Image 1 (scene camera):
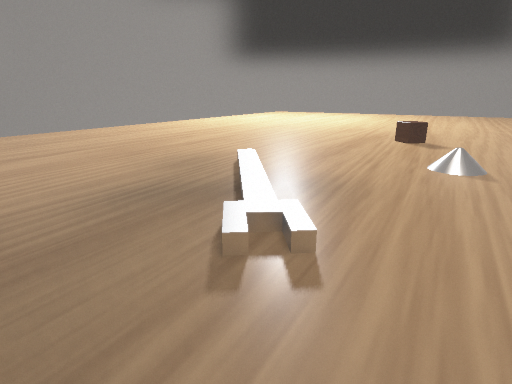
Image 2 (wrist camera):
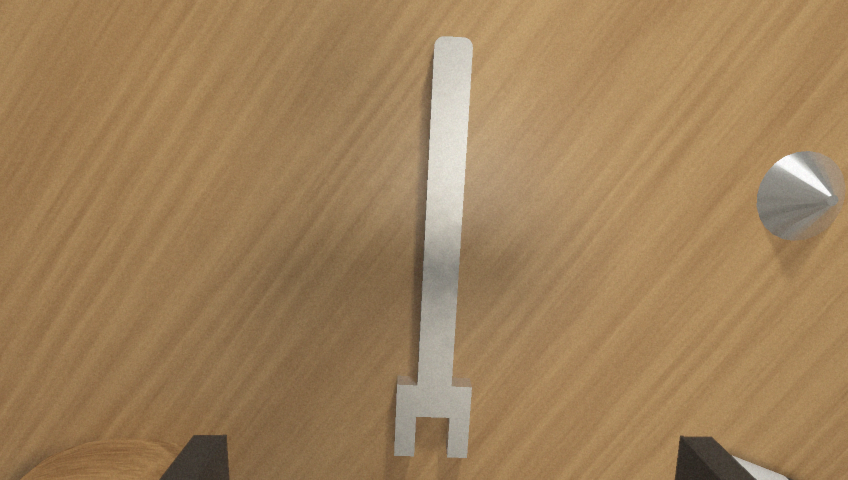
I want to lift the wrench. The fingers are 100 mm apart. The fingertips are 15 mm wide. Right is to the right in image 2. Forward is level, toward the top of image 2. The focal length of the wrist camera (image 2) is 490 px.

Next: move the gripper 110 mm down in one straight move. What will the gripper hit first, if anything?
Nothing

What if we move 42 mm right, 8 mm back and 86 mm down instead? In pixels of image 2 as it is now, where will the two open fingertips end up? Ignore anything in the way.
[417, 344] and [665, 346]

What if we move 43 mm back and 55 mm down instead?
[296, 476] and [582, 476]

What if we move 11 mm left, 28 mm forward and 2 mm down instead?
[169, 340] and [632, 343]

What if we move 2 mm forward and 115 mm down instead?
[323, 300] and [543, 302]
